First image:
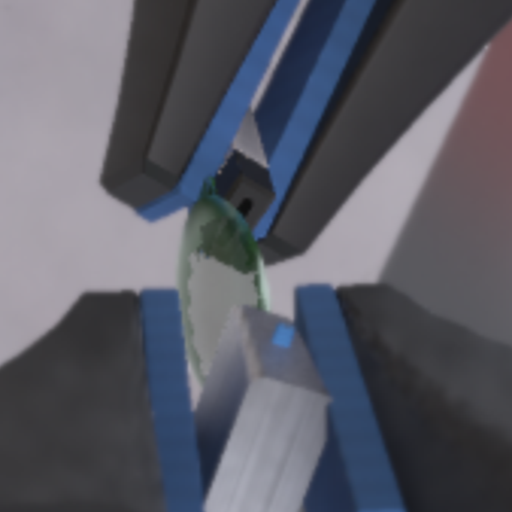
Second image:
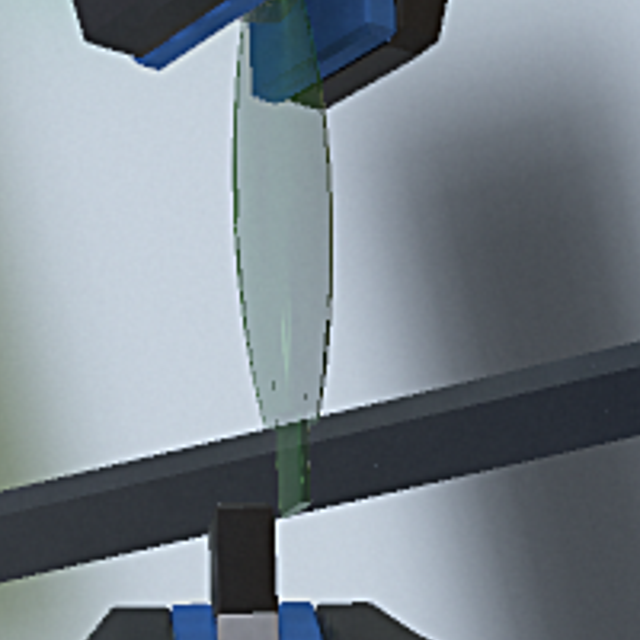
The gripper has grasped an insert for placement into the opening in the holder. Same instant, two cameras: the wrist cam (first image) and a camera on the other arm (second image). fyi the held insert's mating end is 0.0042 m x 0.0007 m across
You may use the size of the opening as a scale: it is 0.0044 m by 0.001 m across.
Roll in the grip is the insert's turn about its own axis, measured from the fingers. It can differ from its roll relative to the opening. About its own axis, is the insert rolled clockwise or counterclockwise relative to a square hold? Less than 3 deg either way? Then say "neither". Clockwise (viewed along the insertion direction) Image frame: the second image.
Clockwise

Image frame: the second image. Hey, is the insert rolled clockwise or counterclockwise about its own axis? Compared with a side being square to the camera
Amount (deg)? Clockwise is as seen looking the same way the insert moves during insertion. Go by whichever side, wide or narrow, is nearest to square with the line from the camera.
20 deg counterclockwise

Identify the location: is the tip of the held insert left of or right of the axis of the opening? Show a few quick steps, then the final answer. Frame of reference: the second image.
Tip at [295, 510], opening at [240, 515]
Gap along the axis ≈ 0.2 mm
Pushed straight in, it lands at [295, 513]
Its miss has a component of 55.3 px right
Scale that way ≈ 17.3 px/mm
Offset = 55.3 / 17.3 = 3.2 mm
Answer: Right

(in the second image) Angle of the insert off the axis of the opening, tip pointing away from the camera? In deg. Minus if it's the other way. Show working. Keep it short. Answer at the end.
Tip at [295, 510]
30 mm back along its center line: [275, 38]
If it were straight, that would be at [274, 41]
The difference has a component of 3.9 px towards the camera
At about 7.37 px/mm, that's 3.9 / 7.37 = 0.5 mm
Its rear end leans asin(0.5 / 30) = 1° that way, so its tip points away from the camera
Answer: 1

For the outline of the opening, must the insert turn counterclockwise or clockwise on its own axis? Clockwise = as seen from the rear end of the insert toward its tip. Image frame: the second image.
Clockwise

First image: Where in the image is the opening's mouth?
[234, 222]

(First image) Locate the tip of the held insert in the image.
[201, 200]

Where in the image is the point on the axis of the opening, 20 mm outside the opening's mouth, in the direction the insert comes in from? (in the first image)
[257, 328]

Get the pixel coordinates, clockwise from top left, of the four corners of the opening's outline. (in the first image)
[244, 196], [255, 202], [224, 248], [213, 242]

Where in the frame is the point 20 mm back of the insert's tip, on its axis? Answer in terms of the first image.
[222, 299]

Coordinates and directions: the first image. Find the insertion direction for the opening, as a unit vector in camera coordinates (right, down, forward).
[-0.03, -0.27, 0.96]

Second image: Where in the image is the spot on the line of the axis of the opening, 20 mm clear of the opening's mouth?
[228, 195]

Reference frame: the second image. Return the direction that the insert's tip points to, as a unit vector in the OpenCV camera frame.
[0.02, 0.96, -0.28]

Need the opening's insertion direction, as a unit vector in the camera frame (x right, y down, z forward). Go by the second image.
[0.02, 0.95, -0.30]

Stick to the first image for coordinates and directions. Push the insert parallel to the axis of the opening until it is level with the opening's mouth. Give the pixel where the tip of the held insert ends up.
[201, 199]

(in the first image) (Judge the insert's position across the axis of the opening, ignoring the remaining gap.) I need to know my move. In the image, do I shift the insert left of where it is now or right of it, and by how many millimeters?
Right of it, 2.2 mm

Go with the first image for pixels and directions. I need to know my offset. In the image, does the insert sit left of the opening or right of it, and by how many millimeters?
Left of it, 2.2 mm
